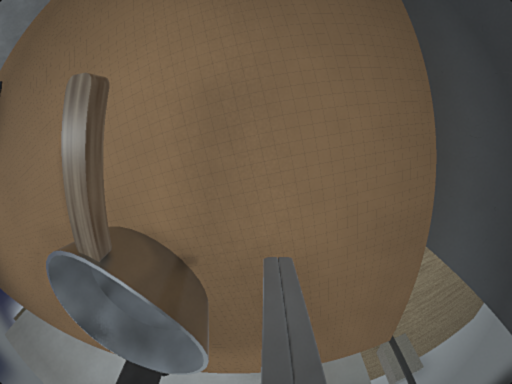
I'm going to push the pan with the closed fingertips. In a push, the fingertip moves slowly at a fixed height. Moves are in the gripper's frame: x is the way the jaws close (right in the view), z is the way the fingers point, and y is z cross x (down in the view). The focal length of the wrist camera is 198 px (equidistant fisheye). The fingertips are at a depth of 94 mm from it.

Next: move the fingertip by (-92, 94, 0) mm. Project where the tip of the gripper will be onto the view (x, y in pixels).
(160, 336)

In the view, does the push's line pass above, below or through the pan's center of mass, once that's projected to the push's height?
Below it

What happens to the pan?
It slides, and turns clockwise by about 25° (seen from above).

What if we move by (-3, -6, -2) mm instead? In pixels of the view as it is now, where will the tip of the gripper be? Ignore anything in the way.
(271, 254)

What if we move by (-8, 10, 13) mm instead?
(260, 261)

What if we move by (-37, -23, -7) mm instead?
(194, 224)
